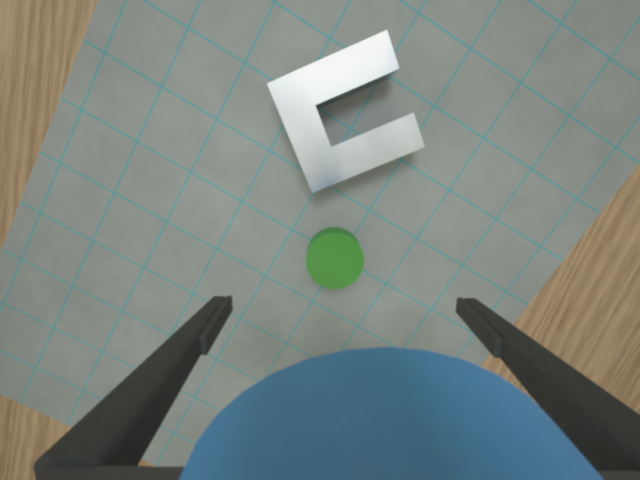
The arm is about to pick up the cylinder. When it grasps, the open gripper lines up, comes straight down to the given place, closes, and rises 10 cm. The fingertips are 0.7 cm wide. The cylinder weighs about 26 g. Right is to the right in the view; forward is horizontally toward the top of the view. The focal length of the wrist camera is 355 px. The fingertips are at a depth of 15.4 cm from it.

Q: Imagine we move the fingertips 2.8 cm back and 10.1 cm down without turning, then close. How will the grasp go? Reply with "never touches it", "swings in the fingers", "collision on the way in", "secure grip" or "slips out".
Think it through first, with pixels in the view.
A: Open fingertips: (268, 282) and (401, 283)
Their height above the table: 1.5 cm
Way in: clear.
The fingers overlap it by 0.7 cm from their tips.
They meet a corner or a slope.
That's too steep for friction to hold.
Answer: slips out
